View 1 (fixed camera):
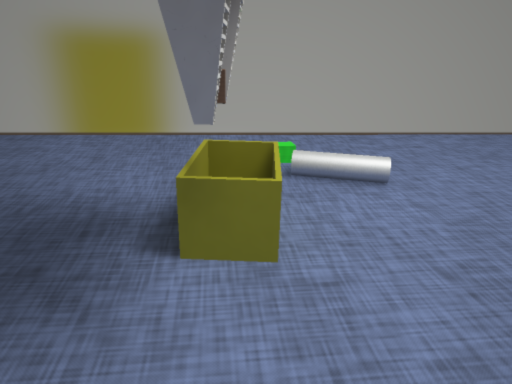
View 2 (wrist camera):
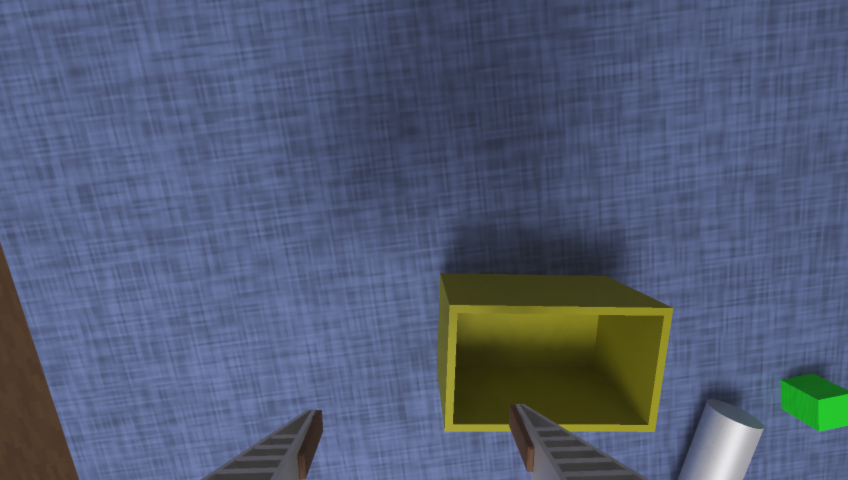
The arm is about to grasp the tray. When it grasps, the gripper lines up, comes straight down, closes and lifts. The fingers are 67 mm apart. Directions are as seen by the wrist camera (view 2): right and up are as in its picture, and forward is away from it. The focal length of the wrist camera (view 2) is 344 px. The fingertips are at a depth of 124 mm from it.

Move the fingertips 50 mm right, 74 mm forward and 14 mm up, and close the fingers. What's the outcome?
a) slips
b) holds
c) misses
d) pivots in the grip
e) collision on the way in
e

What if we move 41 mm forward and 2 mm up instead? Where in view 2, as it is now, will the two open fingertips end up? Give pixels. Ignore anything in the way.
(348, 370) and (488, 367)

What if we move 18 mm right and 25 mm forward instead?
(382, 389) and (536, 385)
